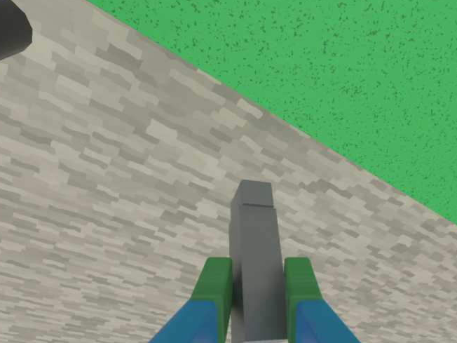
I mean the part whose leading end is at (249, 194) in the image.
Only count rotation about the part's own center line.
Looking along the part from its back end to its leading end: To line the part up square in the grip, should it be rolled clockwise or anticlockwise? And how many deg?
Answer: anticlockwise, 19°

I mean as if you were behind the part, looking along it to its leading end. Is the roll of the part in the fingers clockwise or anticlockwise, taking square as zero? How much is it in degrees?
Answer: clockwise, 19°
